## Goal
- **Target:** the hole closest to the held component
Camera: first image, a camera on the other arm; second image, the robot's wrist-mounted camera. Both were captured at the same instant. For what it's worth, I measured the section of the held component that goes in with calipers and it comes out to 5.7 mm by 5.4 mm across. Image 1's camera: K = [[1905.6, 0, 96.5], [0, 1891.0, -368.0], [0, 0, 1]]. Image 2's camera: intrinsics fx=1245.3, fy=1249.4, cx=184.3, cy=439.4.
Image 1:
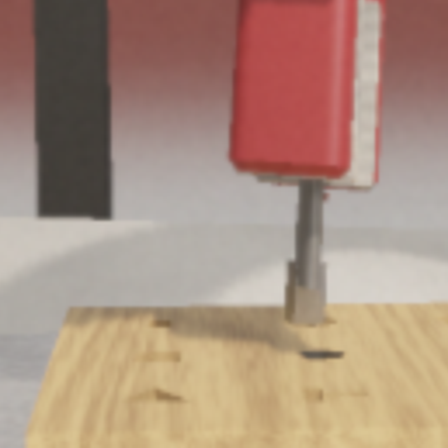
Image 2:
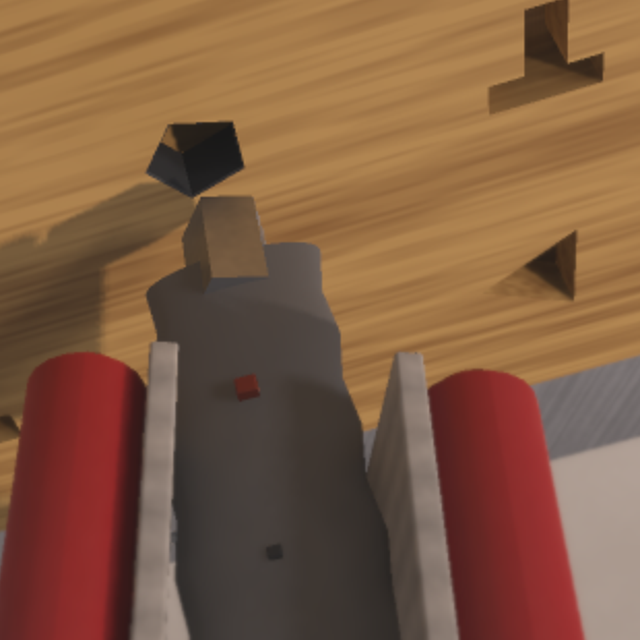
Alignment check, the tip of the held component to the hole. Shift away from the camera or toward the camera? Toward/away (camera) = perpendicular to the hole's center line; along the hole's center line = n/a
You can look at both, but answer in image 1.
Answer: Away

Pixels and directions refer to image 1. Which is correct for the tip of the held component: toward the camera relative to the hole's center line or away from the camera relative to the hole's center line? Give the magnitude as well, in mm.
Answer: Toward, 0.7 mm

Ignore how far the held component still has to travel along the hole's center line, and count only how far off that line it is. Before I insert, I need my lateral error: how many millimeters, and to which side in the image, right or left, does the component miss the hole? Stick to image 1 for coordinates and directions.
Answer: 2.2 mm, left

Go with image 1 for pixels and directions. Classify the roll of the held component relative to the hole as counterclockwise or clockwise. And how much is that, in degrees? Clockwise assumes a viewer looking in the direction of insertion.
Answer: Counterclockwise, 1.8°

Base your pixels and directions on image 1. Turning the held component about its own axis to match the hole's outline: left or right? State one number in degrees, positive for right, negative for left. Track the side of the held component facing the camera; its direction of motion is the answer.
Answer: -1.8

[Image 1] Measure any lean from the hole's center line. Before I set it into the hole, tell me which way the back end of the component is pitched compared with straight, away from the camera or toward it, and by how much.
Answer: Away from the camera by 3.6°

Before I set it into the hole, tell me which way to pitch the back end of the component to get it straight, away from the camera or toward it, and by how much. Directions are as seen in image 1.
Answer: Toward the camera by 3.6°

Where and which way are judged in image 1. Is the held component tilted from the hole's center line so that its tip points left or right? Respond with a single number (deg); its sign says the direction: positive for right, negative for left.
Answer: -5.1
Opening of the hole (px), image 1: (322, 354)
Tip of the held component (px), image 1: (305, 322)
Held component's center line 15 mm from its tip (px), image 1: (310, 210)
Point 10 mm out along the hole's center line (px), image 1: (319, 280)
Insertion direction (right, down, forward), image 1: [0.02, 0.99, -0.17]
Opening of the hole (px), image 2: (196, 157)
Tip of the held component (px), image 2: (223, 223)
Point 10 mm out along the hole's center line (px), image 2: (223, 262)
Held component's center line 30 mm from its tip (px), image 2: (286, 597)
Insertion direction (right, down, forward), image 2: [-0.17, -0.80, 0.58]
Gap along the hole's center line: 4.5 mm
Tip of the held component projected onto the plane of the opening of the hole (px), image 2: (211, 178)
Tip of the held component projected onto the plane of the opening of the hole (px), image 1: (306, 355)

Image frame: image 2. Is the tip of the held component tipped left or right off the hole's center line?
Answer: Right

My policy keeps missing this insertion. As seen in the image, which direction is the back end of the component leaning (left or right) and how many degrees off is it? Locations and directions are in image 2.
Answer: Left, 3.4 degrees
